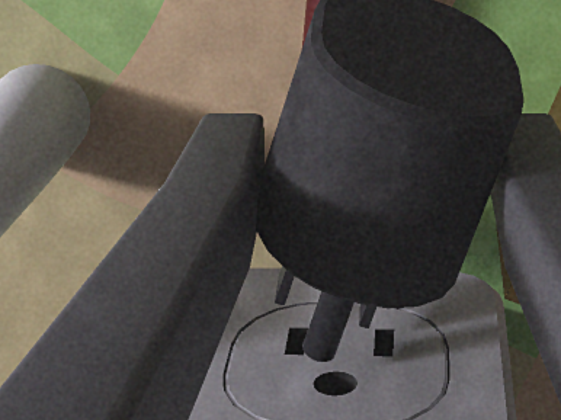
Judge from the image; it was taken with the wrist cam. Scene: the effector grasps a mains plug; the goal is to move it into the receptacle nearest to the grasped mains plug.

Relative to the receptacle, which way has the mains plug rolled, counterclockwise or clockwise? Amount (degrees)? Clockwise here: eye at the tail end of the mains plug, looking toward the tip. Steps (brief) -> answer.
Across its tip, its midline runs from (272, 313) to (367, 339)
Matched to the receptacle, that would run from (272, 312) to (367, 340)
So it's rolled about 2° counterclockwise
=> counterclockwise, 2°
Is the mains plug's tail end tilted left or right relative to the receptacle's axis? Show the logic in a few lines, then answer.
Tip at (320, 326)
30 mm back along its center line: (383, 150)
If it were straight, that would be at (318, 128)
The difference has a component of 64.1 px right
At about 7.3 px/mm, that's 64.1 / 7.3 = 8.8 mm
Its tail end leans asin(8.8 / 30) = 17° that way, so its tip points left
=> right
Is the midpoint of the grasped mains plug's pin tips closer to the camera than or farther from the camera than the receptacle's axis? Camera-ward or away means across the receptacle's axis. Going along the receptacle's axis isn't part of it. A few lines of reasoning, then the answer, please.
Tip at (320, 326), receptacle at (338, 360)
Gap along the axis ≈ 3.5 mm
Pushed straight in, it lands at (320, 348)
Its miss has a component of 12.2 px farther from the camera
Scale that way ≈ 3.71 px/mm
Offset = 12.2 / 3.71 = 3.3 mm
=> farther
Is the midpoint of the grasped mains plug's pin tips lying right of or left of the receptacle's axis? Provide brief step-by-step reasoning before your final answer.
Tip at (320, 326), receptacle at (338, 360)
Gap along the axis ≈ 3.5 mm
Pushed straight in, it lands at (320, 348)
Its miss has a component of 17.3 px left
Scale that way ≈ 7.03 px/mm
Offset = 17.3 / 7.03 = 2.5 mm
=> left
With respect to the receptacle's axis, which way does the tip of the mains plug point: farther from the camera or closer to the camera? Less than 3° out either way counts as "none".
farther
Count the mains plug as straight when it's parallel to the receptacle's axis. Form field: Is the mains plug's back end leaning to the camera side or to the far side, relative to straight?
The back end leans 9° to the camera side.
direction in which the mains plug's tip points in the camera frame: [-0.30, 0.89, 0.33]
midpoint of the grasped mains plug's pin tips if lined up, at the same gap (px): (337, 337)
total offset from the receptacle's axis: 4.1 mm
